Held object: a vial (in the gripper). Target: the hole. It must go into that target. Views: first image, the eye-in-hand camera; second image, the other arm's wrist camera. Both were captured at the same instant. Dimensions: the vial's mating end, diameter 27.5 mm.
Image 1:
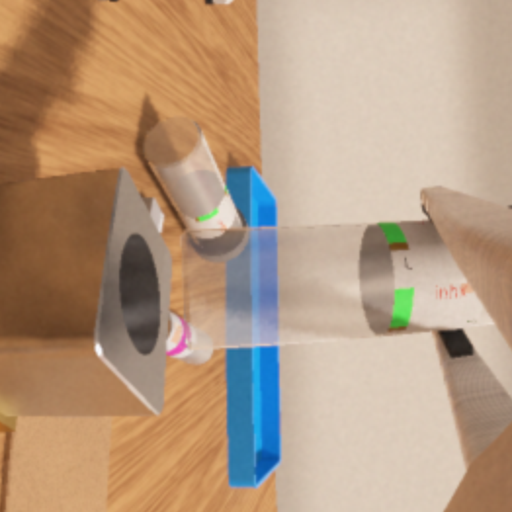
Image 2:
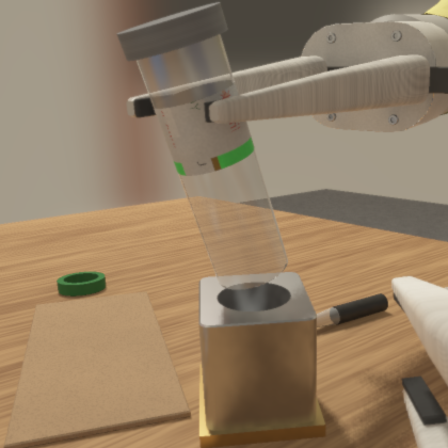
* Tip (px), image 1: (183, 289)
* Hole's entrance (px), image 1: (141, 294)
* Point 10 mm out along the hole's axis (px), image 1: (183, 290)
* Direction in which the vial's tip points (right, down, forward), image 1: [-0.98, 0.02, -0.20]
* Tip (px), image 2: (253, 271)
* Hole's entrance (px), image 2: (254, 296)
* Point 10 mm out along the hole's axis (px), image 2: (253, 271)
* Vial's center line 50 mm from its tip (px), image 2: (211, 146)
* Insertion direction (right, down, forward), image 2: [0.02, 0.94, 0.33]
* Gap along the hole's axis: 10.1 mm
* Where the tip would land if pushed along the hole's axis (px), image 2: (254, 296)
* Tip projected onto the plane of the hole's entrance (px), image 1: (141, 293)

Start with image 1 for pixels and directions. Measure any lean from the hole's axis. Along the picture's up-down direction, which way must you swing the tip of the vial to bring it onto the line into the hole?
Downward

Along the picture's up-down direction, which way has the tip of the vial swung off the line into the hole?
Upward

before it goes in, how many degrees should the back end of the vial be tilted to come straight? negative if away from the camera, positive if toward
+16°

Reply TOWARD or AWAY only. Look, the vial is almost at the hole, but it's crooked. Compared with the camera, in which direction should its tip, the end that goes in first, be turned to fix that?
AWAY
